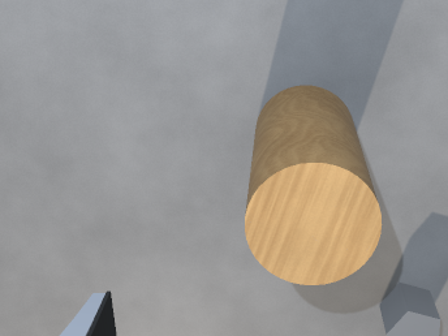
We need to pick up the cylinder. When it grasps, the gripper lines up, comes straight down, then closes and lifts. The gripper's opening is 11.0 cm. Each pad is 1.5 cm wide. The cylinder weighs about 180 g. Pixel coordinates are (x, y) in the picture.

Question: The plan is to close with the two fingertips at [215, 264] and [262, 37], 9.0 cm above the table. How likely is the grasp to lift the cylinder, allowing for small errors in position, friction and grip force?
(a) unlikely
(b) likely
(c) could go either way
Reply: a
